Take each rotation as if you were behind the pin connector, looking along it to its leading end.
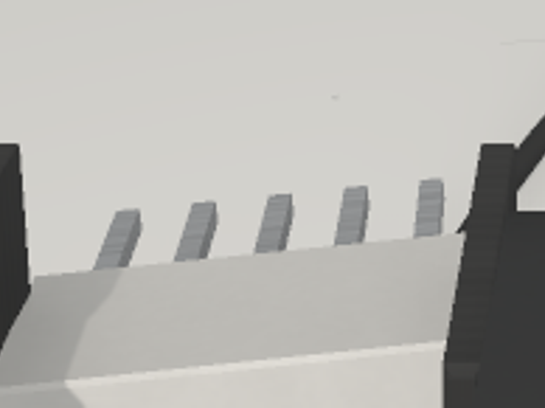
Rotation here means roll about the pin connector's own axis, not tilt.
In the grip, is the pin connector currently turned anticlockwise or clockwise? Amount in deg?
4.5° anticlockwise
